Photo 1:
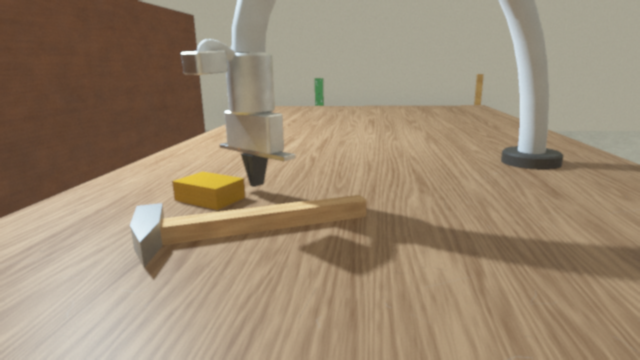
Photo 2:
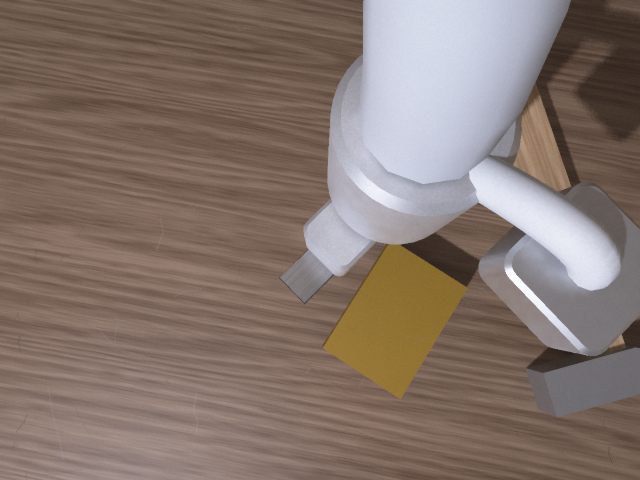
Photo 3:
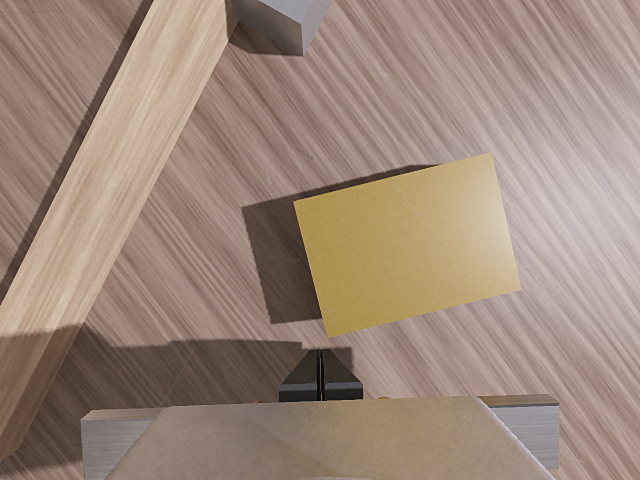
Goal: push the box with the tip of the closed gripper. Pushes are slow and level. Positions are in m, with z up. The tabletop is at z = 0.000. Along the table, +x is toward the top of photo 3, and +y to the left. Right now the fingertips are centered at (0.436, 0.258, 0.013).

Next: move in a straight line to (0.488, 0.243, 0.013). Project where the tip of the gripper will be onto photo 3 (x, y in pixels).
(355, 241)

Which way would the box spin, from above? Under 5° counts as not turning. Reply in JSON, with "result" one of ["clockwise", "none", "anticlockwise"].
{"result": "clockwise"}
